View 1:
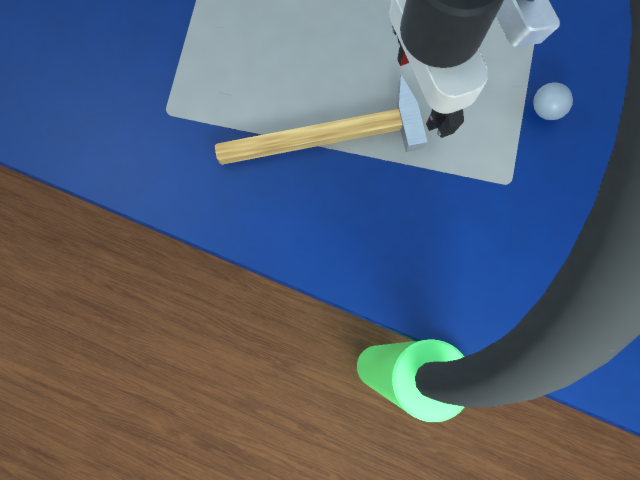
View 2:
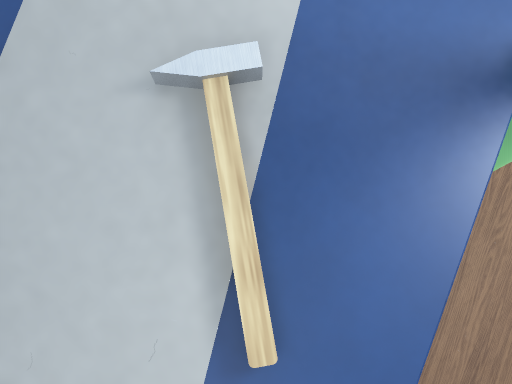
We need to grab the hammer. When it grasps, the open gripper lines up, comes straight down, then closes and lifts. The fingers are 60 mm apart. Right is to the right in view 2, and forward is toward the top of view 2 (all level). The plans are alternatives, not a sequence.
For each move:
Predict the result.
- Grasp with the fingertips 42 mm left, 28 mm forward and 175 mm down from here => A finger hits the hammer on the way in.
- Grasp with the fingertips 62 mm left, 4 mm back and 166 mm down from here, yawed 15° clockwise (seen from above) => The fingers miss it, and close on air.
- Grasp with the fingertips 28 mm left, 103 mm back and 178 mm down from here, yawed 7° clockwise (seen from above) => It swings in the fingers, since they grip too far from its center of mass.
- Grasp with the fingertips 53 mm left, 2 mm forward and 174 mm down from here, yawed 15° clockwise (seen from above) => It's held firmly, and lifts cleanly.
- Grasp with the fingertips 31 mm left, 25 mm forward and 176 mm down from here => A finger hits the hammer on the way in.
